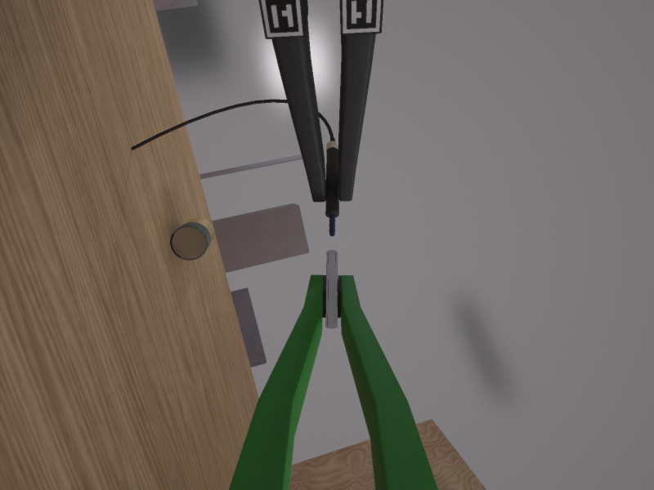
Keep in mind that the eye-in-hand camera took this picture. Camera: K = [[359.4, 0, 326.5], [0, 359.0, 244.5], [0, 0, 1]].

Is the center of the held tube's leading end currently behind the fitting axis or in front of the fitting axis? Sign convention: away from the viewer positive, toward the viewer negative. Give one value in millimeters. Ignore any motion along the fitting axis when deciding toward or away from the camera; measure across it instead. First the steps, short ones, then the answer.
Leading end at (332,252), fitting at (332,235)
Gap along the axis ≈ 12.6 mm
Pushed straight on, it lands at (332,234)
Its miss has a component of 0.8 px toward the viewer
Scale that way ≈ 0.82 px/mm
Offset = 0.8 / 0.82 = 1.0 mm
So: -1.0
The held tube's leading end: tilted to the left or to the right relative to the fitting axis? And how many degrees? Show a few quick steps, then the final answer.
Leading end at (332,252)
30 mm back along its center line: (331,299)
If it were straight, that would be at (331,299)
The difference has a component of 0.0 px to the left
At about 1.78 px/mm, that's 0.0 / 1.78 = 0.0 mm
Its rear end leans asin(0.0 / 30) = 0° that way
So: 0°
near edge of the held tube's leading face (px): (332,249)
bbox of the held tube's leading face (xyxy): [326, 249, 337, 254]
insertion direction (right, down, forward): [0.01, -0.87, 0.48]
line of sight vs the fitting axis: 59°
